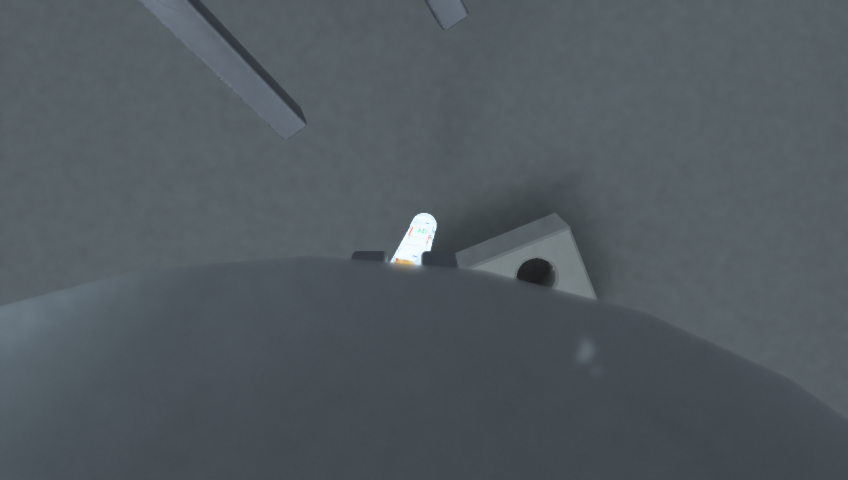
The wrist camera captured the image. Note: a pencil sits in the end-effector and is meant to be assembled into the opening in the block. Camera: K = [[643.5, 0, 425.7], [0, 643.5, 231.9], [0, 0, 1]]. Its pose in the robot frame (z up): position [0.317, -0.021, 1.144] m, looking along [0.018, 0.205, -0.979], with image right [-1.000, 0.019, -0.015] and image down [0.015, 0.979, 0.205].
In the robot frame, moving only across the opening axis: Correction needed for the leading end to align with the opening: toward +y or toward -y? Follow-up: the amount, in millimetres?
21.7 mm +y
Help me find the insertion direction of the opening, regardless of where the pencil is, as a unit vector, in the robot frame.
[0.00, 0.00, -1.00]
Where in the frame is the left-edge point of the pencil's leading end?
(414,224)
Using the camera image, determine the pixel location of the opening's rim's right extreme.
(556,277)
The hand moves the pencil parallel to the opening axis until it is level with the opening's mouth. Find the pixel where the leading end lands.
(424,223)
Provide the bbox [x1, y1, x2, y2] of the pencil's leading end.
[414, 215, 433, 234]
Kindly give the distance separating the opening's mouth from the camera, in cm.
24.8 cm
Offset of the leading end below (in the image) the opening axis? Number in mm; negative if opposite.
-20.9
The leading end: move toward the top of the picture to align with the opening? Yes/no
no
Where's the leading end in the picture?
(424,225)
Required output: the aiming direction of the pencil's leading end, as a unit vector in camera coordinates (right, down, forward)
[0.05, -0.15, 0.99]
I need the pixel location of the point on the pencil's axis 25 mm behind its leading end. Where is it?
(419,235)
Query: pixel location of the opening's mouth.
(536,277)
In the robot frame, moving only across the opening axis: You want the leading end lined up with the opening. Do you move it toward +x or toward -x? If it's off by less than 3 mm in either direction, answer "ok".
-x
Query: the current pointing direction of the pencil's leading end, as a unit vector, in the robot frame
[-0.04, 0.06, -1.00]
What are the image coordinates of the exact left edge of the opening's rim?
(517,277)
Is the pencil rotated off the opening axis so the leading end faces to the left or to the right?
right
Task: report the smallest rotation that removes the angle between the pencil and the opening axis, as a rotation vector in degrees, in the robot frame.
[-3, -2, 0]
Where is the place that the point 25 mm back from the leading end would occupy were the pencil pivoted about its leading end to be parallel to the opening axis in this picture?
(422,239)
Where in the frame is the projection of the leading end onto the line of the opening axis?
(537,280)
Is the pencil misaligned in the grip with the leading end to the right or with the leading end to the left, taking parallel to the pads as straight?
right
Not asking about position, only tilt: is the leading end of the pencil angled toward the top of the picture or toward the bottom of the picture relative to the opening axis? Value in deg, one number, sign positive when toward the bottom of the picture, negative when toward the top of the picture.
+3
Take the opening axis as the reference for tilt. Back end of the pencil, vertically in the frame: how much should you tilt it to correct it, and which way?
3°, down
